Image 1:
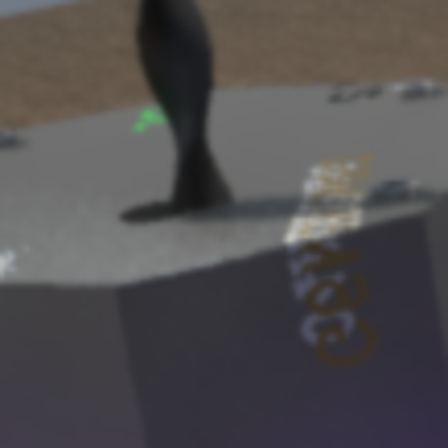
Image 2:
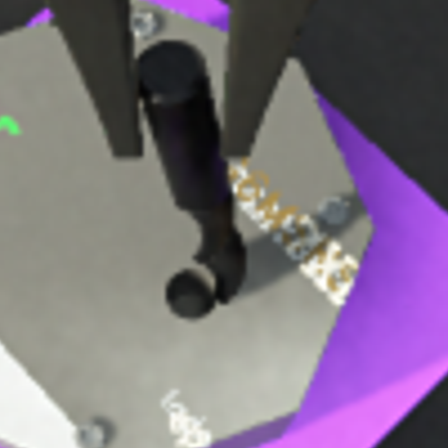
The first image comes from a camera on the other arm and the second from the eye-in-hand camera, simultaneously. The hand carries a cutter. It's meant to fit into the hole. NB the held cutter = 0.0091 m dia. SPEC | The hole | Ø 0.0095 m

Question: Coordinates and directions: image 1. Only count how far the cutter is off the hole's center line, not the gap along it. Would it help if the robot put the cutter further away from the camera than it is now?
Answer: Yes

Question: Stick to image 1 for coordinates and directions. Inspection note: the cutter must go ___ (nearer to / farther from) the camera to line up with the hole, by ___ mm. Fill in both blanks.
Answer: Farther from, 4 mm

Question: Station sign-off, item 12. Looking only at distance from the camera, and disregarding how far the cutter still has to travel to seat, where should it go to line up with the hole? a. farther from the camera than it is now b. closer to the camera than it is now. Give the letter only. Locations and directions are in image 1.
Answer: a

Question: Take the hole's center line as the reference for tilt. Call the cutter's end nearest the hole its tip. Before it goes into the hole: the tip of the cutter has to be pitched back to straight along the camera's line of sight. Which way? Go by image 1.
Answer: Away from the lens

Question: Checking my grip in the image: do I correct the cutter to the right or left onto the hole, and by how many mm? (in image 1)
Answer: Left, 6 mm
